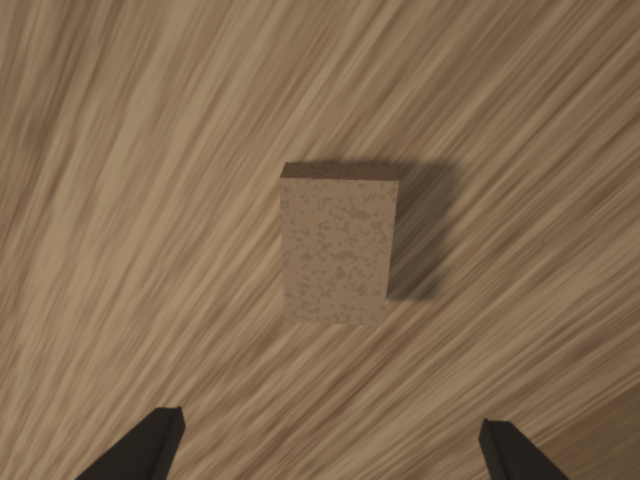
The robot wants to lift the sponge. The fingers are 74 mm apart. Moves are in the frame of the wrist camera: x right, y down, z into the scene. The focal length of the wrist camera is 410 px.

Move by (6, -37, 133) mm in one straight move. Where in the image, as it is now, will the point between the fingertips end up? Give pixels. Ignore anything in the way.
(334, 254)

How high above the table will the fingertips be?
31 mm

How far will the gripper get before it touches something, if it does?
All the way
